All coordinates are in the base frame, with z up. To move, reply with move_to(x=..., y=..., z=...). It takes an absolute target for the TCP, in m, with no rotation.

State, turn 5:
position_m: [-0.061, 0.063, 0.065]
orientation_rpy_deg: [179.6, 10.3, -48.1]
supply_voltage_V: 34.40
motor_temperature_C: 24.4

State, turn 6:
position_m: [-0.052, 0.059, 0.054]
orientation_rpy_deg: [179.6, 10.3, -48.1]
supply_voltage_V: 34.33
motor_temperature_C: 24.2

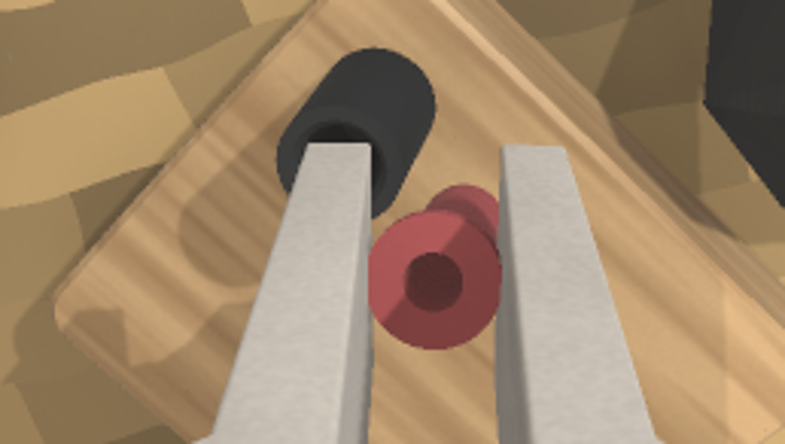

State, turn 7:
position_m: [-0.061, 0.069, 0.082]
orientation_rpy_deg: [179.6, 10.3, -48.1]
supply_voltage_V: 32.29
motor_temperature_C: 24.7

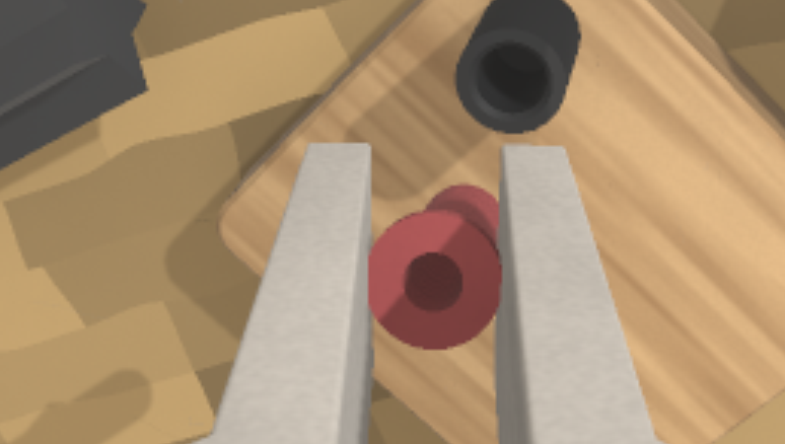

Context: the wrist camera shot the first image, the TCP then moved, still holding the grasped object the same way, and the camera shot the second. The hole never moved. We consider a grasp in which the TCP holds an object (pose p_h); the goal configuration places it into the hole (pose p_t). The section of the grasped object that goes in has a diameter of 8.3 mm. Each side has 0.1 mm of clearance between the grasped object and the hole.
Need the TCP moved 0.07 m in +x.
move_to(x=0.009, y=0.069, z=0.082)
